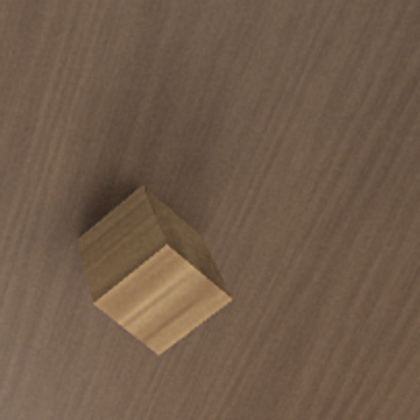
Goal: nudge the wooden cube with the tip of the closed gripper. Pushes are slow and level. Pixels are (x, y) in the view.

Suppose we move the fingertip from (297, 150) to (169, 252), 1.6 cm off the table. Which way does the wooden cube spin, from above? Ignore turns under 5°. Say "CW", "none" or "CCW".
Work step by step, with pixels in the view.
In the view, it goes mostly left.
The center of mass is at (150, 268).
The push's line passes through the center of mass.
Pushing left, through the center of mass, slides it with almost no turn.
Answer: none
